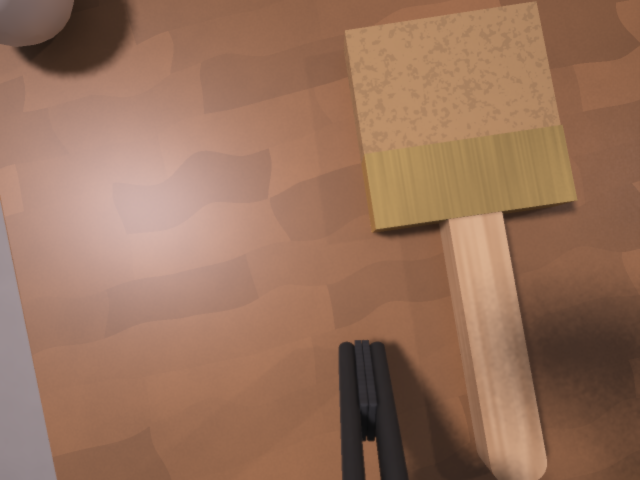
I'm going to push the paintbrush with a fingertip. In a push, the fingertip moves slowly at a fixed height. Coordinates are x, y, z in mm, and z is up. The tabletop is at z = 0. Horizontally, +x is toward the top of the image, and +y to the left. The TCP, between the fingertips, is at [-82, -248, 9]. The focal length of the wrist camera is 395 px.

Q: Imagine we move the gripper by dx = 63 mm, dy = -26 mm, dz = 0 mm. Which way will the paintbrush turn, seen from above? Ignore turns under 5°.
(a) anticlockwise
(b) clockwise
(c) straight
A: b
